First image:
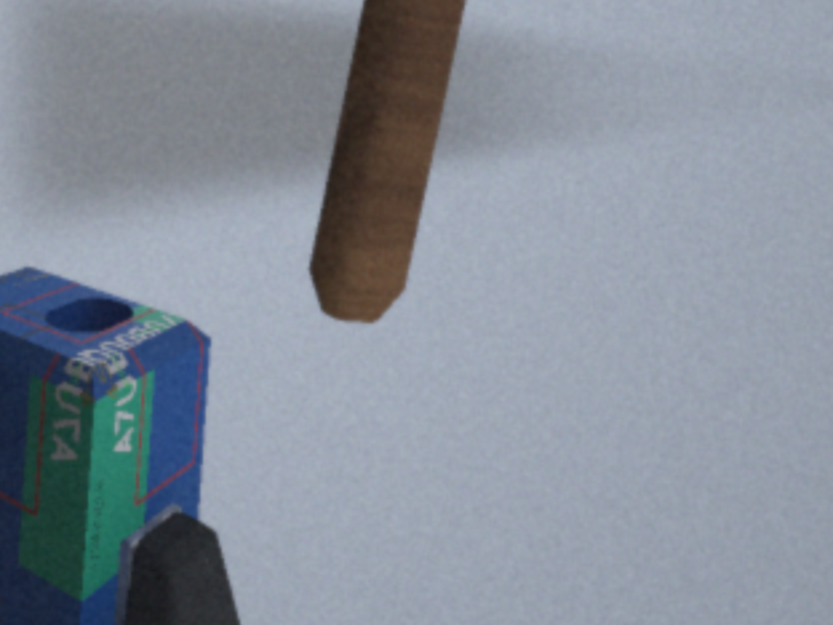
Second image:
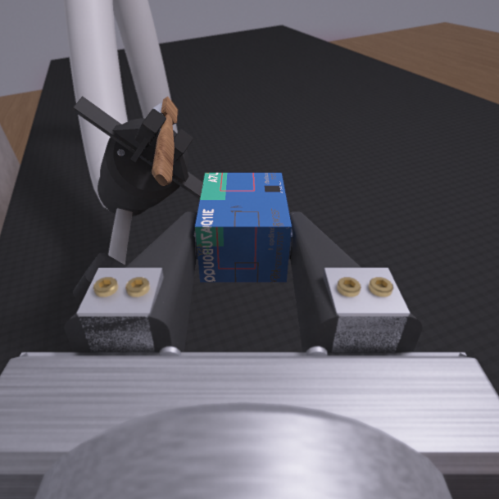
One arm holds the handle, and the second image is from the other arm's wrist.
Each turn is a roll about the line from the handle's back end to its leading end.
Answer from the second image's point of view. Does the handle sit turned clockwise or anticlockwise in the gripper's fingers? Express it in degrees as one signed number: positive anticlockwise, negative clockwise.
-21
